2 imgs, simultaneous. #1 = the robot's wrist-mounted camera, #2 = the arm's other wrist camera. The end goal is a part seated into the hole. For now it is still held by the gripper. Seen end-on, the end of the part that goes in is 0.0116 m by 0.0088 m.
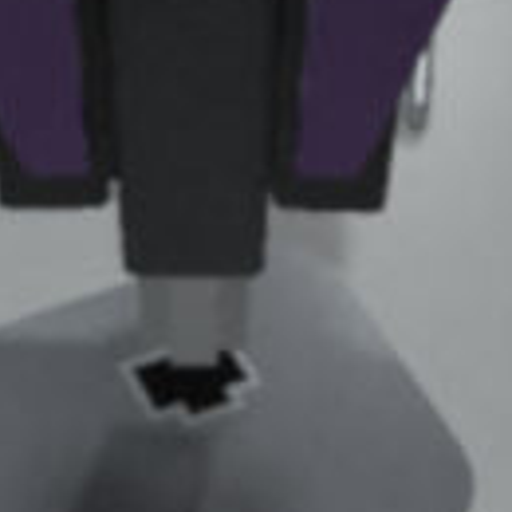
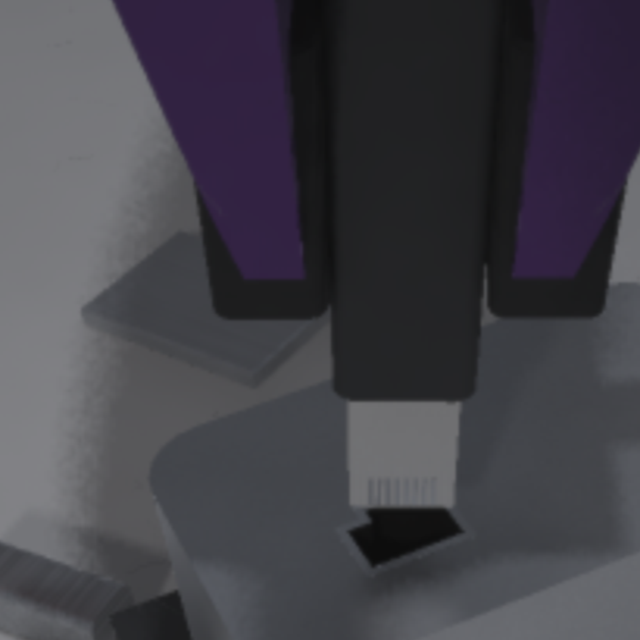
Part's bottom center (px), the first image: (194,327)
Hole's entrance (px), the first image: (190,373)
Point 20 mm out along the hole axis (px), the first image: (200,257)
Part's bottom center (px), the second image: (401,489)
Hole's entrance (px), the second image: (405,532)
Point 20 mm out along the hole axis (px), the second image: (397,383)
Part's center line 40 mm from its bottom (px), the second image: (410,103)
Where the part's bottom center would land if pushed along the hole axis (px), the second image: (404,538)
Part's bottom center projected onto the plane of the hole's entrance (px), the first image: (191,367)
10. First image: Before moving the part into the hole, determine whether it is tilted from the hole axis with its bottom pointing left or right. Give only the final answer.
Right
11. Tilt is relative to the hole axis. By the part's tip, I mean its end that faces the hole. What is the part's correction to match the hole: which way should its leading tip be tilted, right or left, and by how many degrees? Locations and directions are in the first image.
Left, 3 degrees
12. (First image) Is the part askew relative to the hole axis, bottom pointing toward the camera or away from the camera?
Away
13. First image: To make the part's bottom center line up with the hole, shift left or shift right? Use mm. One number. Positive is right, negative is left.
0
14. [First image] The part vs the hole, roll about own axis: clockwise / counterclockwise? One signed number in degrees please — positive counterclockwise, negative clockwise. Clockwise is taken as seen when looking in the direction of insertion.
-27
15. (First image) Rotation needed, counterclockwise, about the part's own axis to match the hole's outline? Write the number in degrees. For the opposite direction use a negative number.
27
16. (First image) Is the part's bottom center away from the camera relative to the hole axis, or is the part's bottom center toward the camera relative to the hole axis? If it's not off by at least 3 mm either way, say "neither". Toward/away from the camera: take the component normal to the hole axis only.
neither
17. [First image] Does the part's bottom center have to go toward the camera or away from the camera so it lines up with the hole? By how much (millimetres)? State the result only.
Toward, 1 mm
